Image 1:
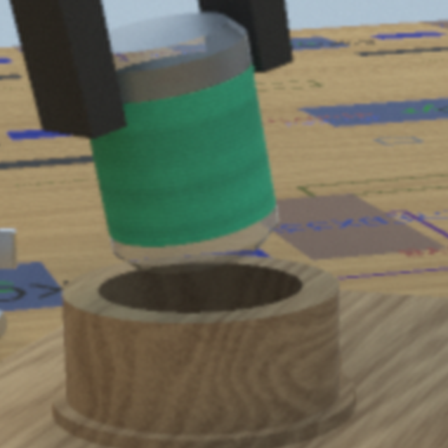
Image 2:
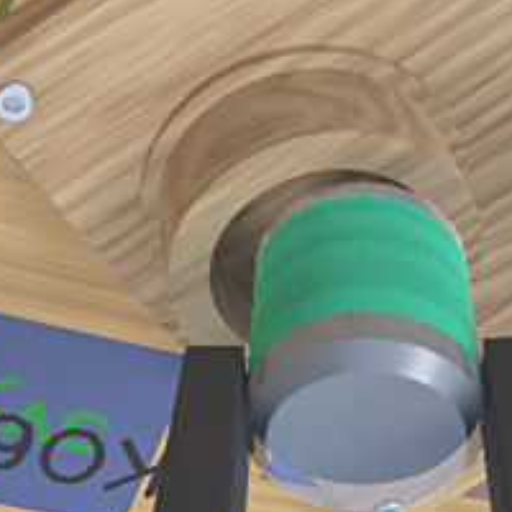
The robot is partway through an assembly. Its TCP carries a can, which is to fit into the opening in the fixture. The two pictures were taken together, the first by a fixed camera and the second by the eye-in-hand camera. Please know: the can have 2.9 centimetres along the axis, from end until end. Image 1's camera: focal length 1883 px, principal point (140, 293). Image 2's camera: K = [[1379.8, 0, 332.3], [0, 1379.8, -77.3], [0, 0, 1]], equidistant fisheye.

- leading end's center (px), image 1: (197, 247)
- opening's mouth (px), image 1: (200, 286)
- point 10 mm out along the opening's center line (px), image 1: (198, 211)
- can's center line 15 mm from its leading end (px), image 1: (177, 139)
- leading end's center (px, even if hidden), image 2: (360, 257)
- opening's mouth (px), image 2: (327, 269)
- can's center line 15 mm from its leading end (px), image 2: (363, 346)
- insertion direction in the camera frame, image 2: [-0.18, -0.38, 0.91]
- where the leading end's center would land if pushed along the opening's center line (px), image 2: (353, 236)
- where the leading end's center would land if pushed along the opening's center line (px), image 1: (198, 277)
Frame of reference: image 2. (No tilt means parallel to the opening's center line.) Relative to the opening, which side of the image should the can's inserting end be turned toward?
Left
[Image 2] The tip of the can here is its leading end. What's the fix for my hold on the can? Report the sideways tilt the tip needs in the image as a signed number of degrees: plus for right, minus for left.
-10°
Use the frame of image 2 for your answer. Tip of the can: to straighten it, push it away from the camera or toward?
Toward
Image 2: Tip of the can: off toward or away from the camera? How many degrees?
Away, 3°
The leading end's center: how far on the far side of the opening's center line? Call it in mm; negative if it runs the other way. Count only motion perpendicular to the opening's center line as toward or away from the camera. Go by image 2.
-3.3
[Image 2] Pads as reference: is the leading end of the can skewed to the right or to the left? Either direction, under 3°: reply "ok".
ok
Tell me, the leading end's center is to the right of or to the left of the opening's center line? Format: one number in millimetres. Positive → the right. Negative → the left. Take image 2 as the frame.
3.8
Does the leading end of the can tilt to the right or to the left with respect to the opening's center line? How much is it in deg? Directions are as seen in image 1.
right, 9°
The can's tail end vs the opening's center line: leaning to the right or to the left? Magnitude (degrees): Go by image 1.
left, 9°
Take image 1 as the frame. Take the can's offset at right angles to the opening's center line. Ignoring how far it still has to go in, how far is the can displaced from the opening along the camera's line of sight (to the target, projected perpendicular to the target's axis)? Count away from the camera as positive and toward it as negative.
+5.0 mm
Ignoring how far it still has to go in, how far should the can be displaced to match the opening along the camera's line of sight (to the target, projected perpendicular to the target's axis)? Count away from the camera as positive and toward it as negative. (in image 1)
-5.0 mm
